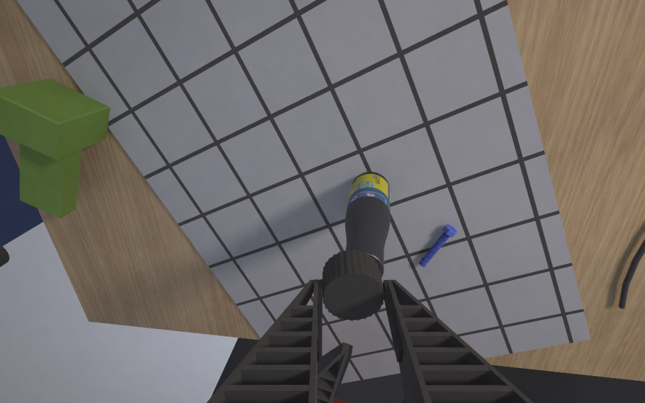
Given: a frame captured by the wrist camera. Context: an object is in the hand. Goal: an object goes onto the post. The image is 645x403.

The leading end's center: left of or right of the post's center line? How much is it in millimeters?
left, 5.1 mm
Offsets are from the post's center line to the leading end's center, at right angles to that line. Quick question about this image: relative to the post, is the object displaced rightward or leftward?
It's displaced leftward.
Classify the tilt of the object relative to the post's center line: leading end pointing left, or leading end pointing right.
left
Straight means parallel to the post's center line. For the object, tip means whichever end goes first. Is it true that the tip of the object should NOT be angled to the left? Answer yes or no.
yes
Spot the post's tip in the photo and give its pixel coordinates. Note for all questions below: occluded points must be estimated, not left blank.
(363, 269)
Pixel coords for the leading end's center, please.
(350, 273)
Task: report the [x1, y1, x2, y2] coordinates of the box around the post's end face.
[342, 253, 383, 285]
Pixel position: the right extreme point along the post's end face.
(383, 272)
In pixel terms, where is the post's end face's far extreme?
(361, 285)
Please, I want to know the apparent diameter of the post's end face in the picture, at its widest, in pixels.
41 px
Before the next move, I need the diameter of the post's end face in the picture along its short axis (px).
32 px
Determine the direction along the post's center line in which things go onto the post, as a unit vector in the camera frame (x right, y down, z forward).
[0.16, -0.46, 0.88]
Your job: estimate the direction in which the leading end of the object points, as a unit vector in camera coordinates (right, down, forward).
[0.00, -0.47, 0.88]
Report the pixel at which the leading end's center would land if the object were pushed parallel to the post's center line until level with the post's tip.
(351, 266)
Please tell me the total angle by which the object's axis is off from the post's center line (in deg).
9°
